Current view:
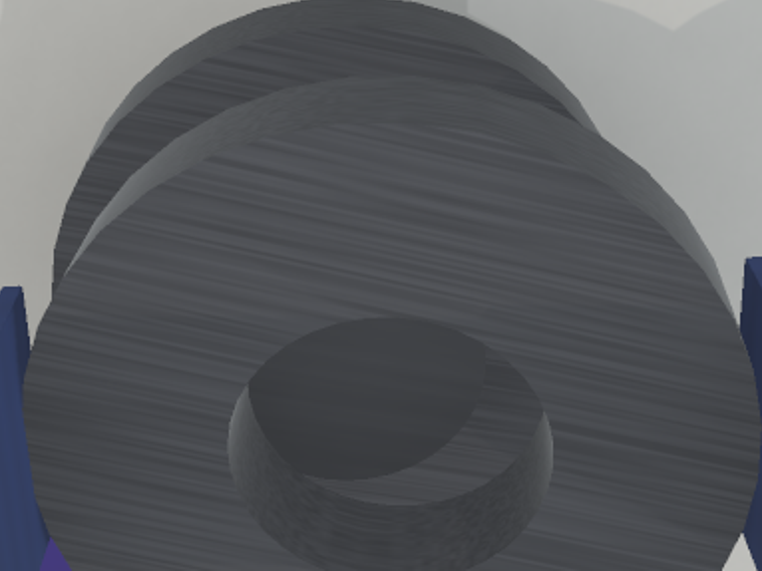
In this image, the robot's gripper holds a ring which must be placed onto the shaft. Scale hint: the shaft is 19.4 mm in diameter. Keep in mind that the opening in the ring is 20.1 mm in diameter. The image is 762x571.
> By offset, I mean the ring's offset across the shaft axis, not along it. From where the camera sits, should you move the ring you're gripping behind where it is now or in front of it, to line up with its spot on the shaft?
Behind
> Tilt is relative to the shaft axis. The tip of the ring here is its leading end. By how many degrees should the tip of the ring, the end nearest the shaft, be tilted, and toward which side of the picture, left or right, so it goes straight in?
4.6° to the left
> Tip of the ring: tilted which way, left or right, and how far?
4.6° to the right
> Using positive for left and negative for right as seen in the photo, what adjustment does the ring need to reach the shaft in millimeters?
+3.3 mm
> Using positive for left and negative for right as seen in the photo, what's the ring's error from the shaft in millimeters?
-3.3 mm
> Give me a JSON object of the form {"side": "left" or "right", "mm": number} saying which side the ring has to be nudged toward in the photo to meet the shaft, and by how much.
{"side": "left", "mm": 3.3}
